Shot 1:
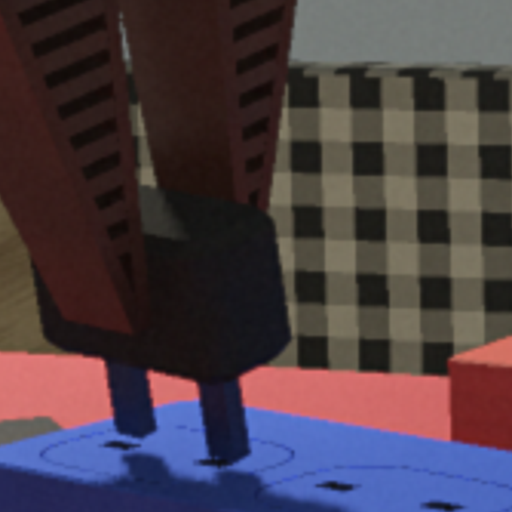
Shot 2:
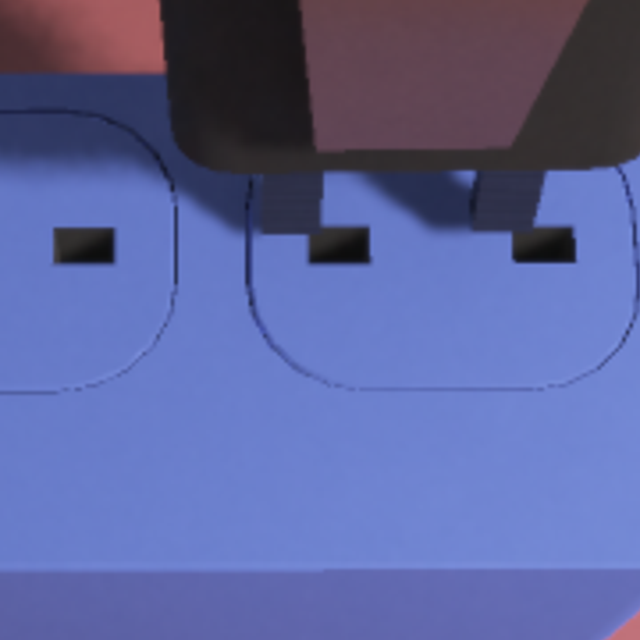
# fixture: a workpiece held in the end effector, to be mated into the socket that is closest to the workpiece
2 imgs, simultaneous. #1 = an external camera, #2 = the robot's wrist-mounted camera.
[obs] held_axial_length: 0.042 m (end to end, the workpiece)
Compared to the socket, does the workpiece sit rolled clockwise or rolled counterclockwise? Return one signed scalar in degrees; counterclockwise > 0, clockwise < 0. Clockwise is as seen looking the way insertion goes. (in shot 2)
-1
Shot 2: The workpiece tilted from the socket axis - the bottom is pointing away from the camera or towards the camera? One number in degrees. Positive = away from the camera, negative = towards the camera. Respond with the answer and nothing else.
-10
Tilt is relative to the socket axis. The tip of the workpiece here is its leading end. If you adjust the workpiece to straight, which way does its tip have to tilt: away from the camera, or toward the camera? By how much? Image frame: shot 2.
Away from the camera, 10 degrees
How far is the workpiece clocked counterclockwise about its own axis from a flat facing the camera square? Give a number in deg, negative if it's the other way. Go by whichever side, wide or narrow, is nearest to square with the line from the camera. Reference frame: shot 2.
+7
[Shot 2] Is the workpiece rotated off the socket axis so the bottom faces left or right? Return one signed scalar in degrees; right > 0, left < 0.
+5
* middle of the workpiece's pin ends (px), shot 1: (182, 445)
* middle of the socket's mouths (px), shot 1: (166, 454)
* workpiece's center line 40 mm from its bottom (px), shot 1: (147, 222)
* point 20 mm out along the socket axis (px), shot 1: (162, 337)
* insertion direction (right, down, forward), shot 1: [0.05, 0.99, 0.11]
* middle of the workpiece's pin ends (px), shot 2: (395, 222)
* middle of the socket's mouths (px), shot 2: (441, 244)
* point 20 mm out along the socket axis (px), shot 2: (473, 142)
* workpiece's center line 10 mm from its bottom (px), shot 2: (402, 156)
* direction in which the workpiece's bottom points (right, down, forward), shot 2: [0.05, 0.45, 0.89]
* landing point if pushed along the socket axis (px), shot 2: (392, 233)
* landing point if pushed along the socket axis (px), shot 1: (183, 459)
